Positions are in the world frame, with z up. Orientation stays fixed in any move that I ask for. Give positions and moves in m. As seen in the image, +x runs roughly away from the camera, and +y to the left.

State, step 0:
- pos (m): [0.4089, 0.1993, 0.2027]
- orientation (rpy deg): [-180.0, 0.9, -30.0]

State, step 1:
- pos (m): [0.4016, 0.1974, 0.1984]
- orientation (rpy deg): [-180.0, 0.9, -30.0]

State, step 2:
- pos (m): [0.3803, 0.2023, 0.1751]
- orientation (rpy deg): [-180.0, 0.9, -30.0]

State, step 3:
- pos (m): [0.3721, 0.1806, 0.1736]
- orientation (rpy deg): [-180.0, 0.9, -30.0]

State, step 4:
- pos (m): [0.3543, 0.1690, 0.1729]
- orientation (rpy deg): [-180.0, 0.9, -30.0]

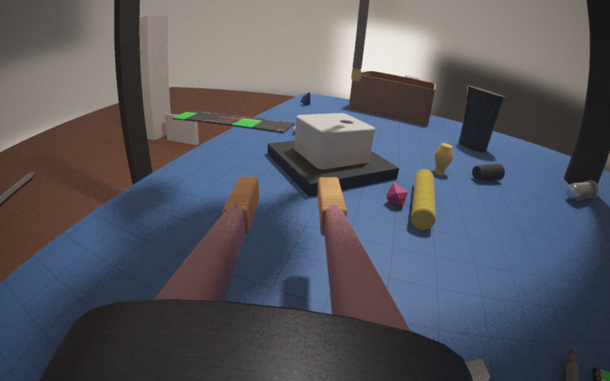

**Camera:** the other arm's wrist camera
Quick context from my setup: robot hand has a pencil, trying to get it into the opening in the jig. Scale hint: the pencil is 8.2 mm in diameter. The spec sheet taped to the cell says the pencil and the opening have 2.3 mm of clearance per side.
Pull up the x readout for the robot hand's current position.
0.3543 m
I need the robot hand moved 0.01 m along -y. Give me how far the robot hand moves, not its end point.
[0.0000, -0.0100, 0.0000]
